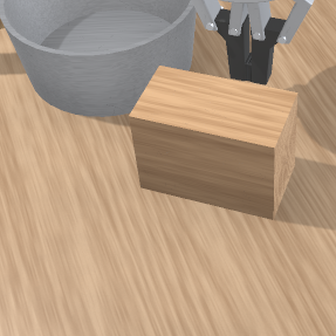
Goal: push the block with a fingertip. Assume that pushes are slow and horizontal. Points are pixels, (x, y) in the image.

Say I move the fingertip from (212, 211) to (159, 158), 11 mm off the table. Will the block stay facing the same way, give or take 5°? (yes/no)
no
